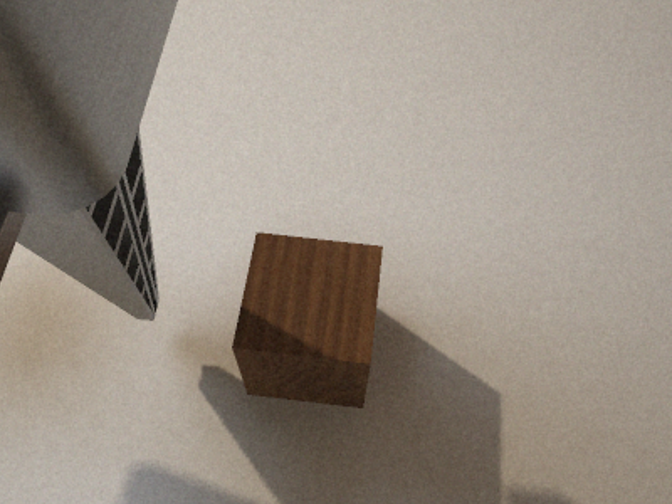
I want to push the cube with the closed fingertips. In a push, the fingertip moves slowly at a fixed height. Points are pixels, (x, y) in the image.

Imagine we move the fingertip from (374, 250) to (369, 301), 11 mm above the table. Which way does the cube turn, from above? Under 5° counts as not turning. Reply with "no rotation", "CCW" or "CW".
CW
